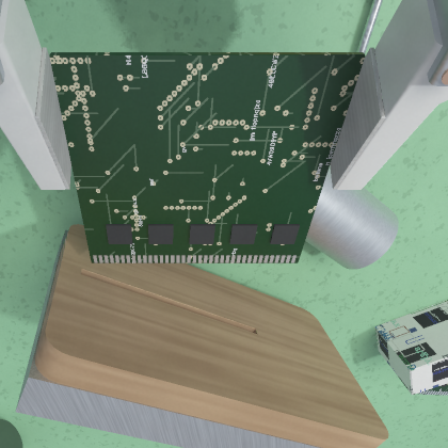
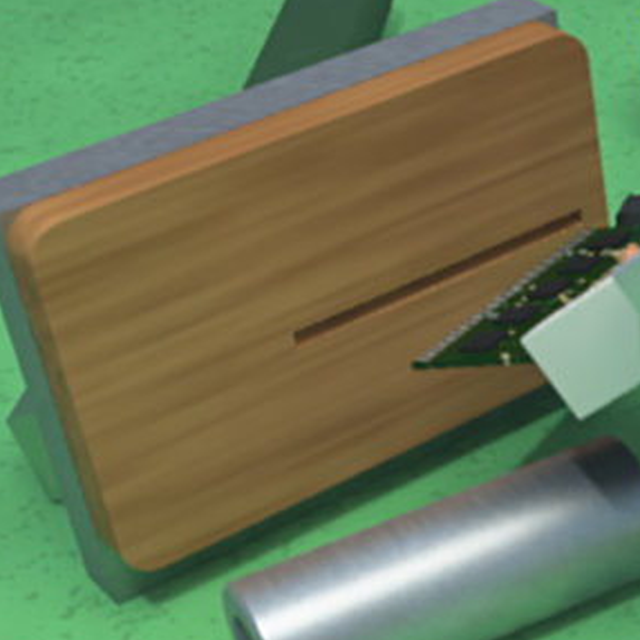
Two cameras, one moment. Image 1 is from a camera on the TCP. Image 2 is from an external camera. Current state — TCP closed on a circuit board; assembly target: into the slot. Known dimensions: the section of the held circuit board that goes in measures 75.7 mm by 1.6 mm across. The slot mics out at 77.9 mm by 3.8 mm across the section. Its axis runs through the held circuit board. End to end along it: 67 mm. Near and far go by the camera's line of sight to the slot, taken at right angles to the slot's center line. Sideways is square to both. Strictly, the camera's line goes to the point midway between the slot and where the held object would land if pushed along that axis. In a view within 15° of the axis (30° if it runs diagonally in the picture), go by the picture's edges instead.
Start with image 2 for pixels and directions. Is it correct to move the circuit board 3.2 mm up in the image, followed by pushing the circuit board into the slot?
Not yet. That move goes the wrong way. Tilt the circuit board's tail end 29° down in the image and 8° toward the camera, pivoting on its leading end. Turn it 3° counterclockwise, as seen from its tail end. Shift the circuit board 3.2 mm down in the image. Then guide it straight in.
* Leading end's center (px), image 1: [194, 262]
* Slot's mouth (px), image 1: [176, 303]
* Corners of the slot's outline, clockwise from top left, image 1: [82, 268], [255, 328], [257, 334], [81, 274]
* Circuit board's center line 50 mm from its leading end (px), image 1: [202, 125]
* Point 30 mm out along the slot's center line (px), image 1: [212, 240]
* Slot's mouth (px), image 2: [444, 275]
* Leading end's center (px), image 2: [503, 295]
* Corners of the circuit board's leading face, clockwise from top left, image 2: [414, 360], [580, 231], [582, 238], [416, 367]
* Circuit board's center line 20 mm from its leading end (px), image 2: [579, 289]
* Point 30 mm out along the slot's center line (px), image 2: [519, 321]
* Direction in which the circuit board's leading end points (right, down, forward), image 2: [-0.89, 0.02, 0.46]
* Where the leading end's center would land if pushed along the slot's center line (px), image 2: [453, 264]
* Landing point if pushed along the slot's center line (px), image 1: [170, 304]

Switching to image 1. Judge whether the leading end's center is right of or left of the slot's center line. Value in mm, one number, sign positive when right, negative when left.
-1.8

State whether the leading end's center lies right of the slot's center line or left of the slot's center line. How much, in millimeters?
Left, 1.8 mm

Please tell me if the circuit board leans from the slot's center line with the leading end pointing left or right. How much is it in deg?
Right, 19°
